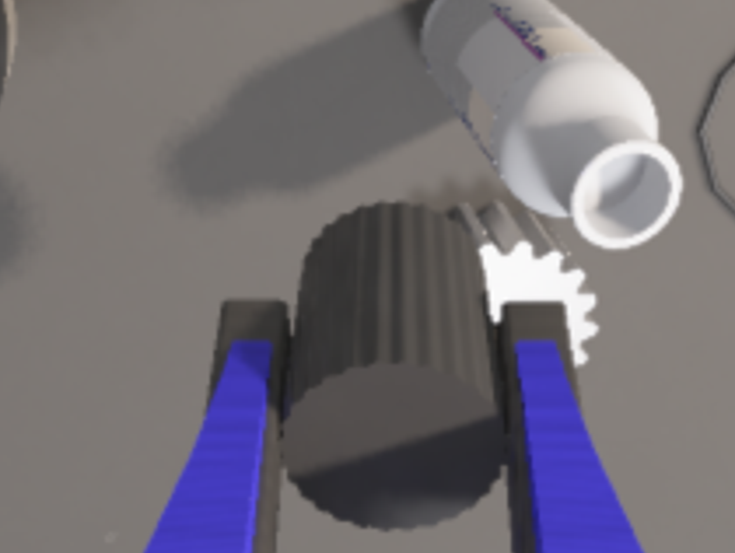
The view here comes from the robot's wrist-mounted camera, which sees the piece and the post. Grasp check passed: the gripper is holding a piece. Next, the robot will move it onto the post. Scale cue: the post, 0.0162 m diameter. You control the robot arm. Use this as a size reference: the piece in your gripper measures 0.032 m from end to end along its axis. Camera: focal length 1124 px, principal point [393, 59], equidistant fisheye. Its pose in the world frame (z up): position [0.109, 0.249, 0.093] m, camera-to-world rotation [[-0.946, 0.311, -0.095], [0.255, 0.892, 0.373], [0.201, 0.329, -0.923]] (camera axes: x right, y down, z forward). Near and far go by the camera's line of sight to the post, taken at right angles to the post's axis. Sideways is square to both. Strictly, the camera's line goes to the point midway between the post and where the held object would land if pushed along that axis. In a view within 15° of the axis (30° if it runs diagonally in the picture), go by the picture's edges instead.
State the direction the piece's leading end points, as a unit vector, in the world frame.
[-0.20, 0.02, -0.98]
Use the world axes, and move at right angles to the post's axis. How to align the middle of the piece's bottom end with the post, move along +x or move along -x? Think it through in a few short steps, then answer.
Move right ≈ 31.5 mm, along [-0.96, -0.27, 0.00]
Move to the far side ≈ 14.2 mm, along [-0.27, 0.96, 0.00]
x: 31.5 × -0.96 + 14.2 × -0.27 = -34.1 mm
Answer: -x
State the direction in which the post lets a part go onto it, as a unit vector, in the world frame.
[0.00, 0.00, -1.00]
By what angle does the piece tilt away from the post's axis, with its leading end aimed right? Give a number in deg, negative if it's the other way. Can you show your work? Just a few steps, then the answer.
Leading end at [393, 281]
30 mm back along its center line: [393, 440]
If it were straight, that would be at [453, 428]
The difference has a component of 55.7 px left
At about 9.73 px/mm, that's 55.7 / 9.73 = 5.7 mm
Its tail end leans asin(5.7 / 30) = 11° that way, so its leading end points right
Answer: 11
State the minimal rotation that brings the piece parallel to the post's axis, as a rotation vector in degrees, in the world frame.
[-1, -12, 0]
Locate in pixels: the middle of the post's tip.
[627, 196]
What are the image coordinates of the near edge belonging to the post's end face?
[603, 153]
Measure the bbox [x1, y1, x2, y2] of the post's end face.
[572, 142, 681, 248]
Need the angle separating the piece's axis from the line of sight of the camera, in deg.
33
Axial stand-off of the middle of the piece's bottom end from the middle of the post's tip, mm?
8.6 mm
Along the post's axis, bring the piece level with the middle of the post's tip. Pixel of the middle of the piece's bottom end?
[380, 248]
